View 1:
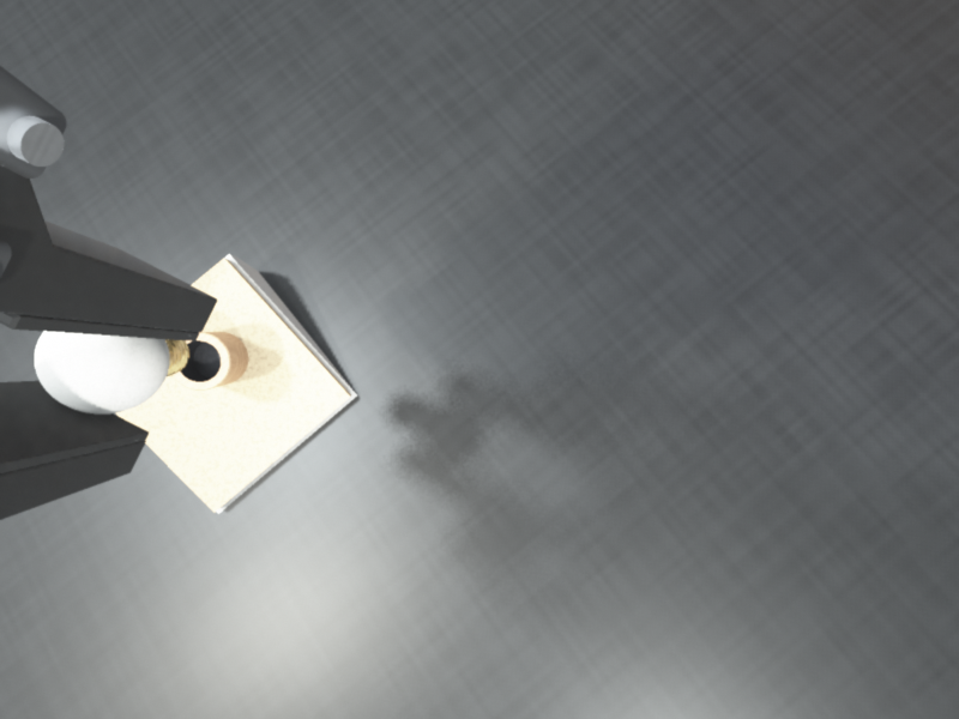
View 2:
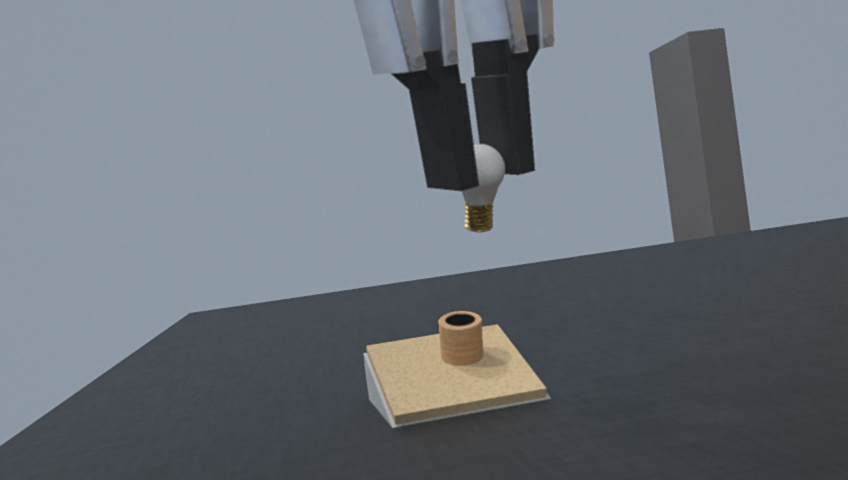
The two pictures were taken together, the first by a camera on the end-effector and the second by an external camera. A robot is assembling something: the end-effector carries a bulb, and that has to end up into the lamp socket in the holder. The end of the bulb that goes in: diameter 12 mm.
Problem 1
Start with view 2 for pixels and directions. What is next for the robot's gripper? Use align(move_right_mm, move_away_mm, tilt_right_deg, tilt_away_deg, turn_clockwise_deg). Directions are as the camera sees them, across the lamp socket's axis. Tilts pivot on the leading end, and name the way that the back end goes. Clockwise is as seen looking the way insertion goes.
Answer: align(-9.9, -0.5, -3, 2, 0)
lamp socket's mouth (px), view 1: (199, 361)
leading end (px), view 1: (163, 352)
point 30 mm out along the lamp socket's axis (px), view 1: (149, 368)
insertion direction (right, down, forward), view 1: [-0.12, -0.06, 0.99]
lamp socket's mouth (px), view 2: (460, 319)
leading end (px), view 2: (479, 227)
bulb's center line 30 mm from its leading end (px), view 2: (479, 158)
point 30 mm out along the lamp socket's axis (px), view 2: (456, 254)
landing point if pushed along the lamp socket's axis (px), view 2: (483, 318)
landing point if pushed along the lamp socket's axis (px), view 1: (228, 346)
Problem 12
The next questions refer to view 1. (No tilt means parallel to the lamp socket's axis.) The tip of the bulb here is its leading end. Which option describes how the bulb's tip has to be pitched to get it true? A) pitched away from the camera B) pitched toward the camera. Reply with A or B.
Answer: B
